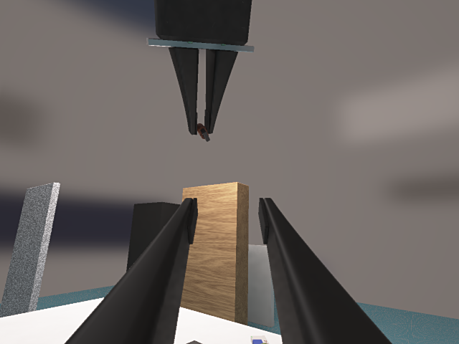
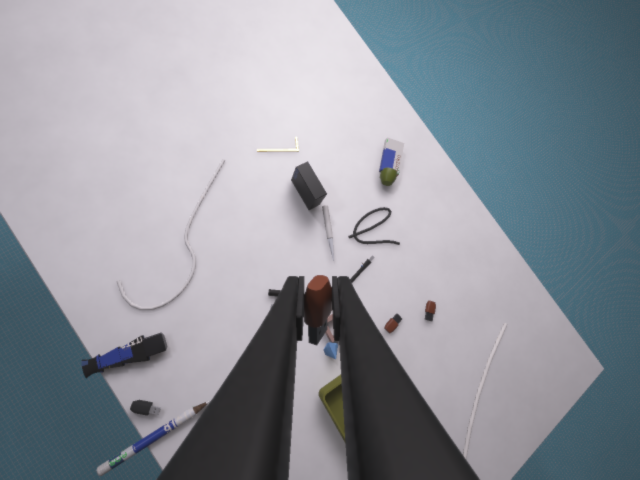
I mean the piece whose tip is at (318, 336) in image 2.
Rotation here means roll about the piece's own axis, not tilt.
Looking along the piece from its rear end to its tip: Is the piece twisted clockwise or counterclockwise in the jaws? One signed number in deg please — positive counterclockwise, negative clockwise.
-25.5
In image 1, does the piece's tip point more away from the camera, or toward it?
Toward
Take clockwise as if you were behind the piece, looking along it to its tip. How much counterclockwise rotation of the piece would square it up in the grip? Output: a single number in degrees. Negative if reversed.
+25.5
